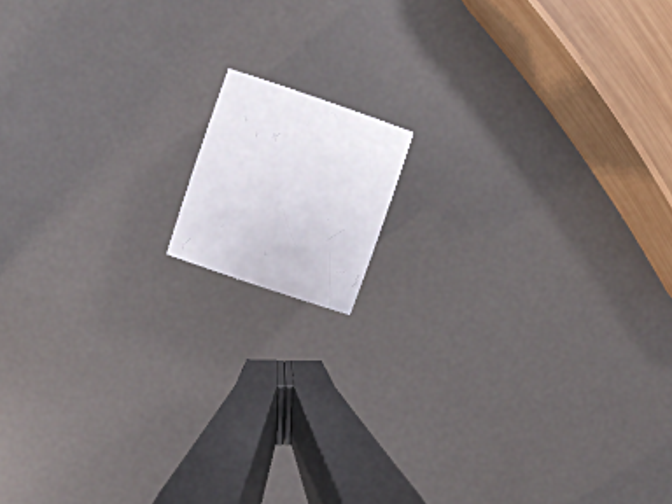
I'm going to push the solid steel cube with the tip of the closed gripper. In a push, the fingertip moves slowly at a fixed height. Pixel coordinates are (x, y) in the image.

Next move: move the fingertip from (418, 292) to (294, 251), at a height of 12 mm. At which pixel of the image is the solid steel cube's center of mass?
(288, 189)

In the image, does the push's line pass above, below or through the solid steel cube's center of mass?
Below it

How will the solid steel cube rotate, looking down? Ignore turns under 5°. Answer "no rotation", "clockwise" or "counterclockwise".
clockwise
